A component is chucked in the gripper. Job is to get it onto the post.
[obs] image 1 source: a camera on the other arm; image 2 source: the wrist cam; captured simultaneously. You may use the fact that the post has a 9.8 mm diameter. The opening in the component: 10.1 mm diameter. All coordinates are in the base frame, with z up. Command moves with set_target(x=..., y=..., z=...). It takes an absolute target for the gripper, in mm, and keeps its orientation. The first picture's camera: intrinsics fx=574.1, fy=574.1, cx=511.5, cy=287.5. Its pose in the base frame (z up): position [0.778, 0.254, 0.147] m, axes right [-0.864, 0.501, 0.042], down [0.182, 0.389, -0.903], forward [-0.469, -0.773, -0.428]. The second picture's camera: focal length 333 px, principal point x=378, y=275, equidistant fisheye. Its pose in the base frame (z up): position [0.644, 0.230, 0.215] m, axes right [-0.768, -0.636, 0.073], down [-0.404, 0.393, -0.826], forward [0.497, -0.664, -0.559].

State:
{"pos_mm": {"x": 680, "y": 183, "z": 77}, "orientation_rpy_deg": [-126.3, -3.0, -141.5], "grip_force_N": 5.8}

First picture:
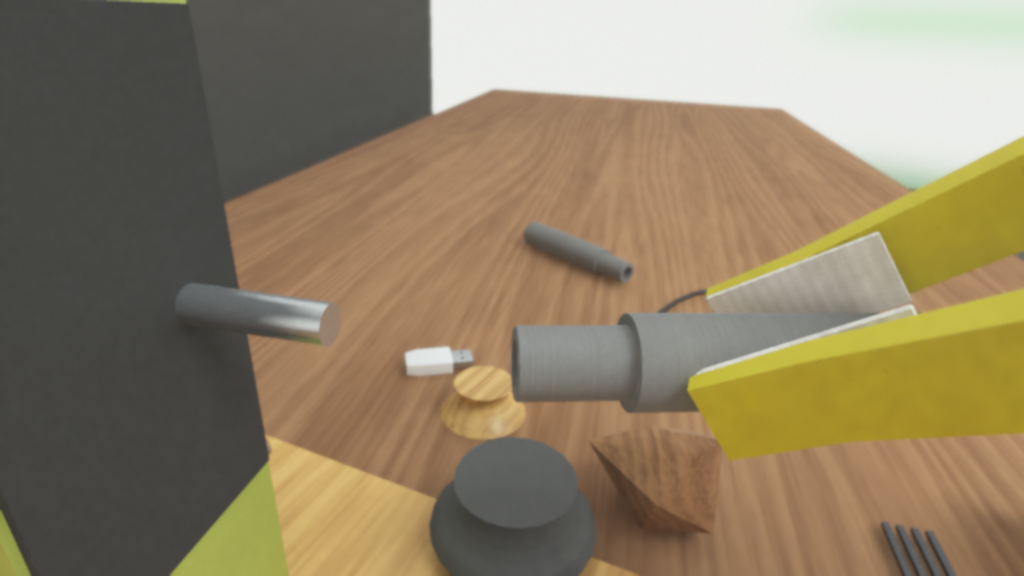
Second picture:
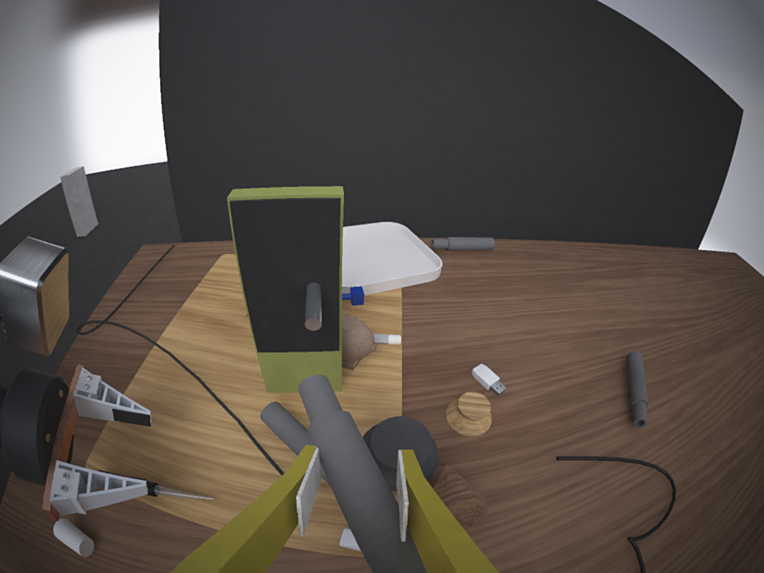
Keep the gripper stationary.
set_target(x=680, y=183, z=77)
